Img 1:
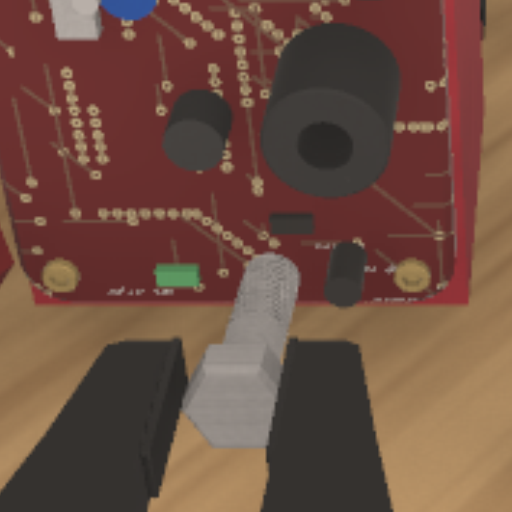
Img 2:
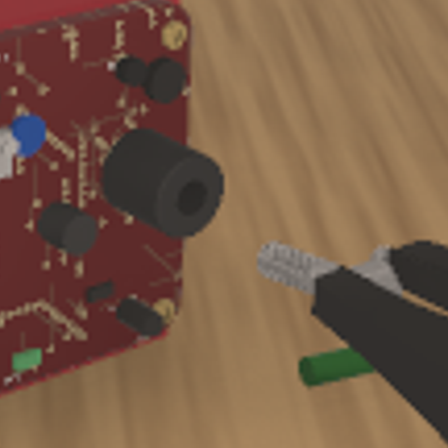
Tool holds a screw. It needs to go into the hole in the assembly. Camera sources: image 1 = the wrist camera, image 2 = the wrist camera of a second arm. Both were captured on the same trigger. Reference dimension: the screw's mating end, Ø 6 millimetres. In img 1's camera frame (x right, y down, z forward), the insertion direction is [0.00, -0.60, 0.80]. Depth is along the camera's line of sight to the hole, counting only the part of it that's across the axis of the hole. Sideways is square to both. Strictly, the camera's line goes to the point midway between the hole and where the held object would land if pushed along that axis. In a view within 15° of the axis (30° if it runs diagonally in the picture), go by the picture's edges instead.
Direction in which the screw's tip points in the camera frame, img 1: [0.00, -0.51, 0.86]

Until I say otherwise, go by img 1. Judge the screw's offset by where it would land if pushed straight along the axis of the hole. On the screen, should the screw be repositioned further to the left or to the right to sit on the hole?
It should be repositioned further to the right.

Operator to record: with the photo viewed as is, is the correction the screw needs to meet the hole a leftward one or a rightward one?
Rightward

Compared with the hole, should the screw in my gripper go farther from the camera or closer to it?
It should go closer to the camera.

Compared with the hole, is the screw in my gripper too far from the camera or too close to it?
It's too far from the camera.
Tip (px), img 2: (269, 258)
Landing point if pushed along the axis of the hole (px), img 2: (177, 210)

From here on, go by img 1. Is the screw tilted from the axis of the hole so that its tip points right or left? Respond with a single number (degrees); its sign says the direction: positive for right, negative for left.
1
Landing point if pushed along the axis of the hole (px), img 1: (298, 156)
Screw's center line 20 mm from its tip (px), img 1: (242, 383)
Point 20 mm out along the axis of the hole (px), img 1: (304, 250)
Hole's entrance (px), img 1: (325, 146)
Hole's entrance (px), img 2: (191, 198)
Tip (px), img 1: (272, 276)
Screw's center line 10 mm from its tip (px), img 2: (313, 275)
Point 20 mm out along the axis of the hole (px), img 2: (273, 239)

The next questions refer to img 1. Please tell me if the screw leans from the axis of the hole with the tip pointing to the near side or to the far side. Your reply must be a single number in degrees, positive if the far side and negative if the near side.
6

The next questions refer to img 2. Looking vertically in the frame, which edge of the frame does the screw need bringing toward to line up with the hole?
The top edge

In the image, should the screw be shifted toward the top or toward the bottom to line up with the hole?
Toward the top
